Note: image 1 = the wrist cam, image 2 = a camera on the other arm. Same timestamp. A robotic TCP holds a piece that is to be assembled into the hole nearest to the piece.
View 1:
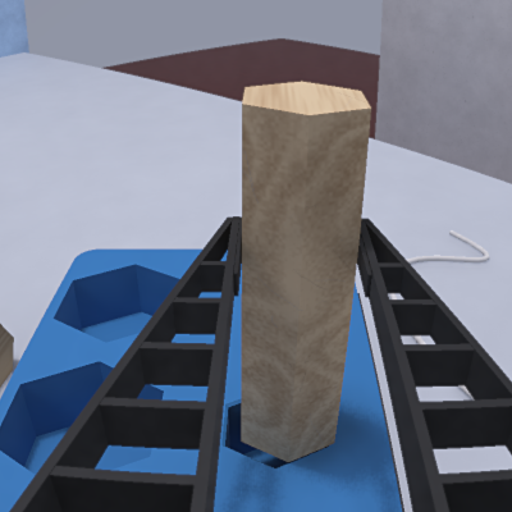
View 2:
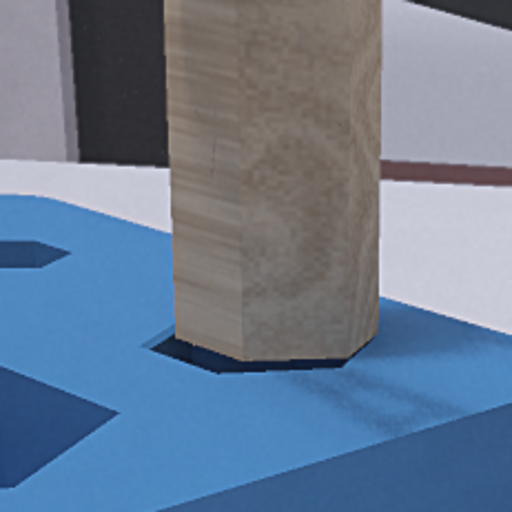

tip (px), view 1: [287, 424]
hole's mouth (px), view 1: [275, 424]
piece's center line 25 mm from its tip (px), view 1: [291, 367]
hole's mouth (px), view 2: [261, 341]
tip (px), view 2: [279, 334]
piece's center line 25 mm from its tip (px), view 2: [278, 195]
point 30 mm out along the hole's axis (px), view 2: [256, 171]
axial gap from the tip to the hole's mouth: 0 mm
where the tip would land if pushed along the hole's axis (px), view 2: [279, 337]
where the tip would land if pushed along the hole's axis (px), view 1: [287, 424]
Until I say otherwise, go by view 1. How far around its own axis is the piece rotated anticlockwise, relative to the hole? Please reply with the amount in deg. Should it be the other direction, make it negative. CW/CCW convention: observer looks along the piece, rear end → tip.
0
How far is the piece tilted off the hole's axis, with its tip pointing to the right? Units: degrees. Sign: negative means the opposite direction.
-1
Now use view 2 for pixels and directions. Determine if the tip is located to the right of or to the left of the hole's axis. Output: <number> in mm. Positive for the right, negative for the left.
3
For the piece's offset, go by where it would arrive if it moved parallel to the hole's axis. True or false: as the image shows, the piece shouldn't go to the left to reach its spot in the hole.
False
